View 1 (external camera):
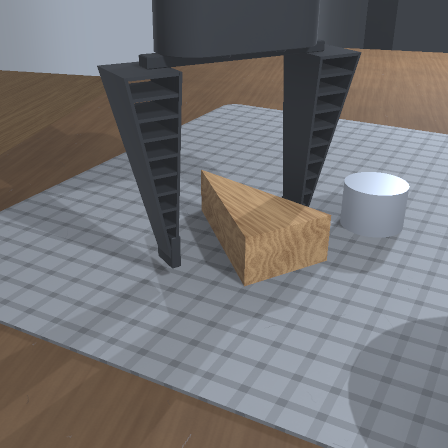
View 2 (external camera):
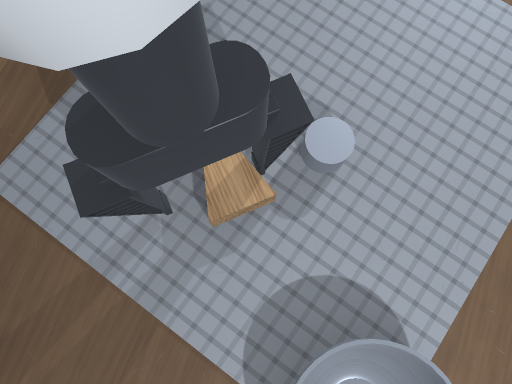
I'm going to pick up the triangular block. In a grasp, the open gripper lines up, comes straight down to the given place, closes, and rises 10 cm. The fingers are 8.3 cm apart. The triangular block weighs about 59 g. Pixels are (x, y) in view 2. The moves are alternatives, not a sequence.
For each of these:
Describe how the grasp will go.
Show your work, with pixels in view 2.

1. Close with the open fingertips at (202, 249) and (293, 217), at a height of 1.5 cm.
Way in: clear.
Between the pads: nothing. They close 1.0 cm to the side of it.
Answer: The fingers miss it, and close on air.

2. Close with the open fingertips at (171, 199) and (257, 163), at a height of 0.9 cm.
Way in: clear.
The fingers overlap it by 2.2 cm from their tips.
Width at the pads: 4.4 cm
Once gripped, the pads press on it about 15° from head-on.
Weight: about 59 g
Center of mass: (228, 175), 0.2 cm horizontally from the middle of where it's gripped
The pads can hold that.
Answer: It's held firmly, and lifts cleanly.

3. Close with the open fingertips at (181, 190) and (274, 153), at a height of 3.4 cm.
Way in: clear.
Between the pads: nothing. They close 0.3 cm short of it.
Answer: The fingers miss it, and close on air.

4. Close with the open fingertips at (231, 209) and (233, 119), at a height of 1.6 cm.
Way in: a finger hits the triangular block at (220, 207).
Answer: A finger hits the triangular block on the way in.

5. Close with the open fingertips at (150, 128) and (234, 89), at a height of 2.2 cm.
Way in: clear.
The fingers overlap it by 0.9 cm from their tips.
Width at the pads: 0.4 cm
Once gripped, the pads press on it about 15° from head-on.
Weight: about 59 g
Center of mass: (228, 175), 6.5 cm horizontally from the middle of where it's gripped
The pads can hold that.
Answer: It's held firmly, and lifts cleanly.

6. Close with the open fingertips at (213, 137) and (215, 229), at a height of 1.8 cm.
Way in: a finger hits the triangular block at (221, 130).
Answer: A finger hits the triangular block on the way in.
